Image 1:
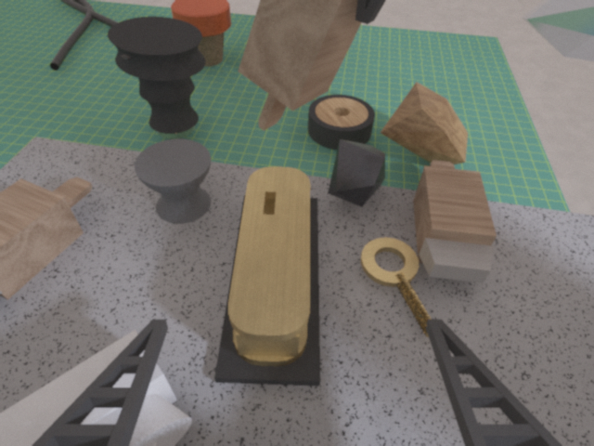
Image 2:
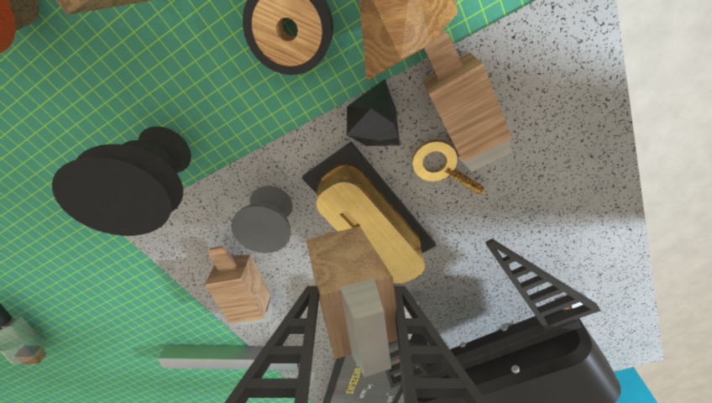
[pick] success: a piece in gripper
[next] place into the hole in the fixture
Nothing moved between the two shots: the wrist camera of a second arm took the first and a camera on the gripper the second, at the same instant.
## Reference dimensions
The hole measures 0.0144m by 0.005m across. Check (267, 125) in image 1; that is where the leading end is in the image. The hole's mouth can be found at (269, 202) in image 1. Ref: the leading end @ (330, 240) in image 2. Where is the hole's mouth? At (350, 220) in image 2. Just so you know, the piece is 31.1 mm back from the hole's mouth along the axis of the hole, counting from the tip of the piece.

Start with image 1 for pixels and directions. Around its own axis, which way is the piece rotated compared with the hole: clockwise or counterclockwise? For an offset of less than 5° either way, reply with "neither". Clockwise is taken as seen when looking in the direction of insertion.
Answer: Clockwise
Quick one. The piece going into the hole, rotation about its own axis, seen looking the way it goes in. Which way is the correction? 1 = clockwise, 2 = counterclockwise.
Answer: 2
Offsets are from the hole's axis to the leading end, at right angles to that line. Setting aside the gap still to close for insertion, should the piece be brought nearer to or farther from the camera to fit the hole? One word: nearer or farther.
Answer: nearer
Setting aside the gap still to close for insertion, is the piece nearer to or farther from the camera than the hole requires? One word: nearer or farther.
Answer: farther
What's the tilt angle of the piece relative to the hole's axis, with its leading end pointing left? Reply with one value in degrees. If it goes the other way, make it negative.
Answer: 20.3
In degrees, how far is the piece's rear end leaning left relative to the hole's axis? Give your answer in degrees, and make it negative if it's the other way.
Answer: -20.3
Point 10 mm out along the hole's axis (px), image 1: (269, 186)
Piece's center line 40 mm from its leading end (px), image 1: (305, 32)
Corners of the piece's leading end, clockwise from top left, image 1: (258, 127), (271, 120), (276, 123), (263, 130)
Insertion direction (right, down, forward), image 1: [-0.03, 0.68, 0.74]
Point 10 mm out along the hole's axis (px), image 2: (349, 230)
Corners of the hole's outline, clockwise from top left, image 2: (339, 214), (346, 210), (360, 225), (354, 229)
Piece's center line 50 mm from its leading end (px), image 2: (353, 295)
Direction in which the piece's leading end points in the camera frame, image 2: [-0.24, -0.33, 0.91]
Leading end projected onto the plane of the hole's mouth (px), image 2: (334, 206)
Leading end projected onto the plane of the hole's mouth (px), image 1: (269, 182)
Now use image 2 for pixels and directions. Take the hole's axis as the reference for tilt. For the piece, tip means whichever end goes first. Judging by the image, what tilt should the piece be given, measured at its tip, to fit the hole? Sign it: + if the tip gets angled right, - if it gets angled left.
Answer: 13.9°
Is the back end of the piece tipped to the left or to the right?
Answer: right
